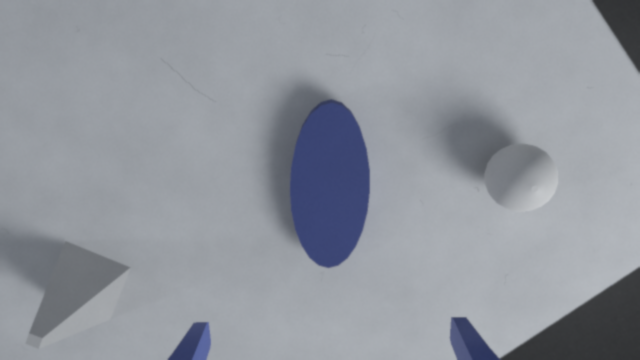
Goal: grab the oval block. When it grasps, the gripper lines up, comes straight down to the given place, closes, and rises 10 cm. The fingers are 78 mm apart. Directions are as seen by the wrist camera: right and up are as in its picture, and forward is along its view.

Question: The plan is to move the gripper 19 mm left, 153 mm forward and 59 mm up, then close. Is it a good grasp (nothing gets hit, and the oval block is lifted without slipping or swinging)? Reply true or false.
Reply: false

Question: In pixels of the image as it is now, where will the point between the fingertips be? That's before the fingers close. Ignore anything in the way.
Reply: (295, 164)

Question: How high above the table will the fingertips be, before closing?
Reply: 6 mm

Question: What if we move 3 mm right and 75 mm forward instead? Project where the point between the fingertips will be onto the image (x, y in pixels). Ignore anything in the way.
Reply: (332, 280)

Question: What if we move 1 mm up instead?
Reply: (329, 327)
